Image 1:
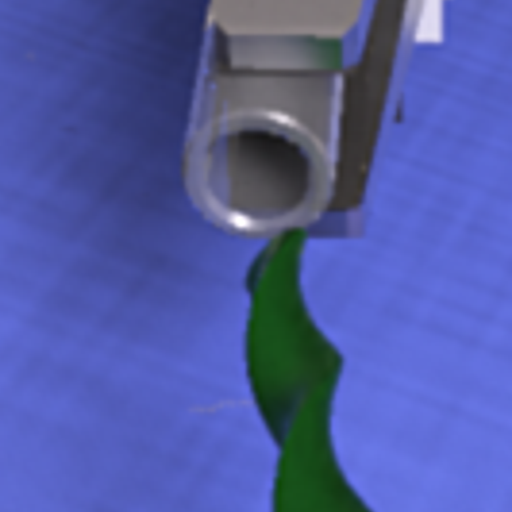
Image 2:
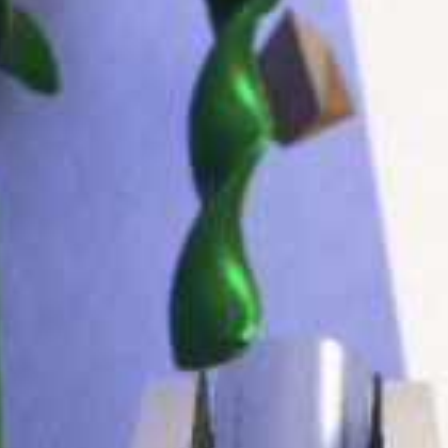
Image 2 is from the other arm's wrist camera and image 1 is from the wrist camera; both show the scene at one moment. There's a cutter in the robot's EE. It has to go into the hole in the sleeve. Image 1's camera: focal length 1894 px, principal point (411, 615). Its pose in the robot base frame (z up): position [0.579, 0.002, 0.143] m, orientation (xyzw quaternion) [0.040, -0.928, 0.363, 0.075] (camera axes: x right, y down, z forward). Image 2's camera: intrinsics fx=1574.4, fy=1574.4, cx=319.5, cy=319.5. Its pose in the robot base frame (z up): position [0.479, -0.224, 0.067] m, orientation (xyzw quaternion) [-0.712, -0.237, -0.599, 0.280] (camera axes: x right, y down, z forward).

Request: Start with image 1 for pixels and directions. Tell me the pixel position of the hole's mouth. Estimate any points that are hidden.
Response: (257, 179)
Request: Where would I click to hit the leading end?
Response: (275, 261)
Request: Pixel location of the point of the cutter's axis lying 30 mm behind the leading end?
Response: (317, 483)
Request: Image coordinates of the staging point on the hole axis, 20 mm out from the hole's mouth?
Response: (238, 323)
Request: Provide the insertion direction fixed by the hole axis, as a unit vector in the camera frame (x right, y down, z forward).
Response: [0.02, -0.73, 0.69]
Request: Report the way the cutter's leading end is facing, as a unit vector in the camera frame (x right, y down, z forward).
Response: [-0.16, -0.70, 0.69]
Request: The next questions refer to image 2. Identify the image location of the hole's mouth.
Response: (293, 383)
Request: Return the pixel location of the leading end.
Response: (211, 354)
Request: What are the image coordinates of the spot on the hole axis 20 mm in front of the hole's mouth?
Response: (298, 221)
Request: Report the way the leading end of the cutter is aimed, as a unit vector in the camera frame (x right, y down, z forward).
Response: [-0.03, 0.84, -0.54]
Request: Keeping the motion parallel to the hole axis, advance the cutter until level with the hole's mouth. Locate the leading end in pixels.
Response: (209, 372)
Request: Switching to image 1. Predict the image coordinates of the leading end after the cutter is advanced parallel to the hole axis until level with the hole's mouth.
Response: (277, 247)
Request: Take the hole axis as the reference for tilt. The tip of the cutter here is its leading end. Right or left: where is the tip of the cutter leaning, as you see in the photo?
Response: left
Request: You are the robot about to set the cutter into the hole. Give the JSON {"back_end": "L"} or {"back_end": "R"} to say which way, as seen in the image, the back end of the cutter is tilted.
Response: {"back_end": "R"}
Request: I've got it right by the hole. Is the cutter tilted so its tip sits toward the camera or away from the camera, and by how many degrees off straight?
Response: Tip away from the camera, 3°
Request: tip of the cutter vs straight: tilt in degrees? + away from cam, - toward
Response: +3°
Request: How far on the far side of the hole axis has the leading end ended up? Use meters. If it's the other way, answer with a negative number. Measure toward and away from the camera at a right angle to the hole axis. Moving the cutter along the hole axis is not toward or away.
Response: 0.0068
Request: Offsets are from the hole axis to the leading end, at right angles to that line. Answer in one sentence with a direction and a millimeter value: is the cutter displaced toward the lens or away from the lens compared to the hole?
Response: It is displaced 6.8 mm away from the lens.
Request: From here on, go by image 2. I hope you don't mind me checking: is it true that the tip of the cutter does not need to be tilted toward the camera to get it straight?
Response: No
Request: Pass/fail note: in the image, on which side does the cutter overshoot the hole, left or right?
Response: Left
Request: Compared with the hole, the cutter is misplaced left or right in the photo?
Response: Left
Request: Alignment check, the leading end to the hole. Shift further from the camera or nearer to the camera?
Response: further
